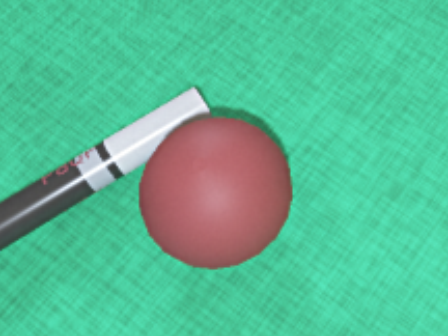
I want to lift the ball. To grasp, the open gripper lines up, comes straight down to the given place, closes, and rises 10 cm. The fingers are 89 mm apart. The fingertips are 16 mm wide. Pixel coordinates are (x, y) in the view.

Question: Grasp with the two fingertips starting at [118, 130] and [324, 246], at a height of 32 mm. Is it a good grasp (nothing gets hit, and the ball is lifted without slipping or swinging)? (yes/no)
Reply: yes
